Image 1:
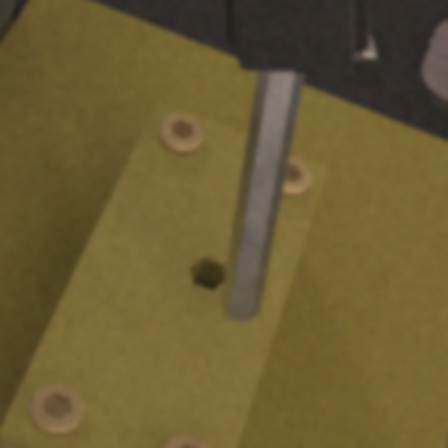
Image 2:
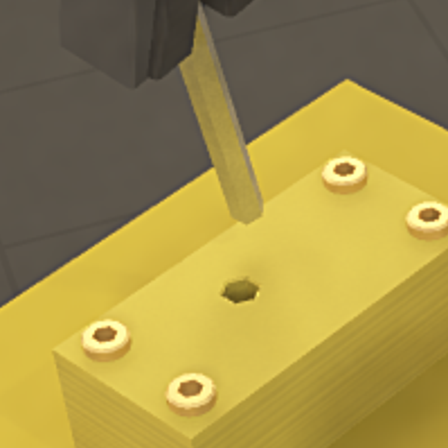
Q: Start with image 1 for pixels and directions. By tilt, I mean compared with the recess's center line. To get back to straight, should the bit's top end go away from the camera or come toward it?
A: Toward
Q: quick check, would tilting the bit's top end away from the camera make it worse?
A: yes
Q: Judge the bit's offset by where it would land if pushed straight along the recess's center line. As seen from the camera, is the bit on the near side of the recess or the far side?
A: near
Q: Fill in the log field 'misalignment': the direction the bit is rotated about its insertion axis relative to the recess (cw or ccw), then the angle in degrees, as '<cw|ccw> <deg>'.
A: ccw 10
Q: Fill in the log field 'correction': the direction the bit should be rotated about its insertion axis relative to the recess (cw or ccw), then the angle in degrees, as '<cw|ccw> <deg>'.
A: cw 10
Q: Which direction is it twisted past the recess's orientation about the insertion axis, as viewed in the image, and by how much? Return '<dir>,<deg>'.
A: counterclockwise,10
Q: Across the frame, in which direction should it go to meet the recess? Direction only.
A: left
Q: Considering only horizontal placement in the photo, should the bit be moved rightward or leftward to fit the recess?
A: It should be moved leftward.
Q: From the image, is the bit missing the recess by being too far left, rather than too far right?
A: No
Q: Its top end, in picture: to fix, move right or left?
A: right
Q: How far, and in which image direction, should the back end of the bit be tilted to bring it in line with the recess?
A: 11° to the right
